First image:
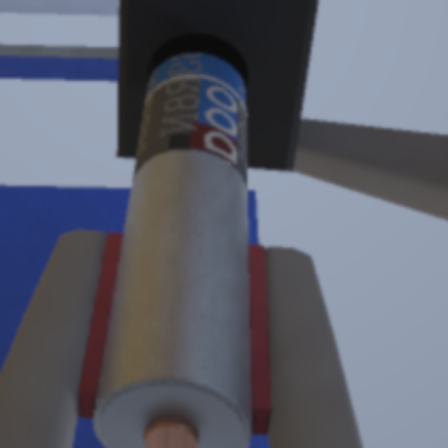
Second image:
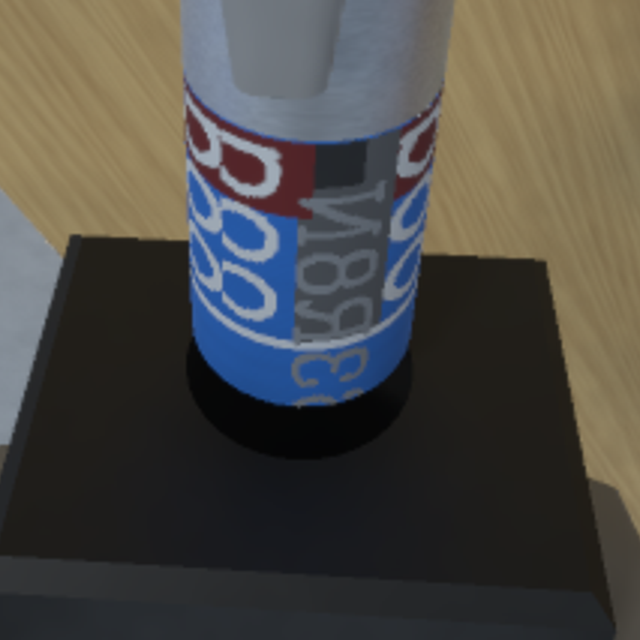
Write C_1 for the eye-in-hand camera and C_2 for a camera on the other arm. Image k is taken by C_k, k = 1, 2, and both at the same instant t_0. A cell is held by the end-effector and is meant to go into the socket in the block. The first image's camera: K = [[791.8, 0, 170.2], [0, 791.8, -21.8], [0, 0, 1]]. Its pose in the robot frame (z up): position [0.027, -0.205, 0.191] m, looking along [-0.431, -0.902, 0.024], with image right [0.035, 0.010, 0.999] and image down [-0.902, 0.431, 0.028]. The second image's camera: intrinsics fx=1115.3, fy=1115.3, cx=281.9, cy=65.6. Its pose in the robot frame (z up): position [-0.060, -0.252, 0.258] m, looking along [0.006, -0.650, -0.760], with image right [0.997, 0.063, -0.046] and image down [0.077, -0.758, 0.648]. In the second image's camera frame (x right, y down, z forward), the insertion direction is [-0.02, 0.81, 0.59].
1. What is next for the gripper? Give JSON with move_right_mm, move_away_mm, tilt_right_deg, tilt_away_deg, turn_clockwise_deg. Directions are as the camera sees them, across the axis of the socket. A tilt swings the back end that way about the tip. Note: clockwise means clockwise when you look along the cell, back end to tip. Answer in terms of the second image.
{"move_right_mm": 0.0, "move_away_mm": 0.0, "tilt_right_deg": 0, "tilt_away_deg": 0, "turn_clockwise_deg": 0}
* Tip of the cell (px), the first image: [196, 93]
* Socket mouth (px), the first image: [197, 76]
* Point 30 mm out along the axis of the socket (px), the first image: [189, 184]
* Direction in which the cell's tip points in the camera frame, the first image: [0.07, -0.47, 0.88]
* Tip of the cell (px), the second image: [301, 318]
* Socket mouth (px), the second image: [299, 361]
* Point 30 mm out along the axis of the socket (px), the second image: [312, 85]
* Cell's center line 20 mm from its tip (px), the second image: [310, 134]
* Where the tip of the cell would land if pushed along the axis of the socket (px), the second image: [299, 361]
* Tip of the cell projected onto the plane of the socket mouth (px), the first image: [197, 76]
